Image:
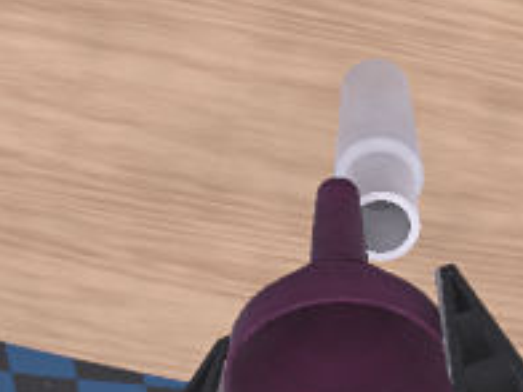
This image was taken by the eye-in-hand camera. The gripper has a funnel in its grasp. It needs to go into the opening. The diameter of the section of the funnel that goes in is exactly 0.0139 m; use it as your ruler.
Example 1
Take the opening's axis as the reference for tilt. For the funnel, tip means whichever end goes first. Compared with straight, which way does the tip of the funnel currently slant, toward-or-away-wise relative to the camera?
Toward the camera

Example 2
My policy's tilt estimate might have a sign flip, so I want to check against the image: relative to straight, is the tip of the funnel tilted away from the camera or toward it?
The tip is tilted toward the camera.

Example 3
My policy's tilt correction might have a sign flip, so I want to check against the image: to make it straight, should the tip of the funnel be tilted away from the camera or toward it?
The tip should be tilted away from the camera.

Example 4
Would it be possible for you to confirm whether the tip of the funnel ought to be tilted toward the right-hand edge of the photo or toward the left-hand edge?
It ought to be tilted toward the right-hand edge.

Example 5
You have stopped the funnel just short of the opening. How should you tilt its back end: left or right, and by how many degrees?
Left, 2°

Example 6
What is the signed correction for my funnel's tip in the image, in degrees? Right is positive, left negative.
2°

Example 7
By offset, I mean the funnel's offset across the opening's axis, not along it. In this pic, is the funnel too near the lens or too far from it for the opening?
Too near

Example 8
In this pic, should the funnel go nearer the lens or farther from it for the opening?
Farther

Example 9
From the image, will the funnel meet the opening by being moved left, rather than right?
No

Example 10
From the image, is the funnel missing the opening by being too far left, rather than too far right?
Yes

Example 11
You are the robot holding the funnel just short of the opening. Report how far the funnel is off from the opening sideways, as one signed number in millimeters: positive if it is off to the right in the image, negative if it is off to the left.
-11.3 mm
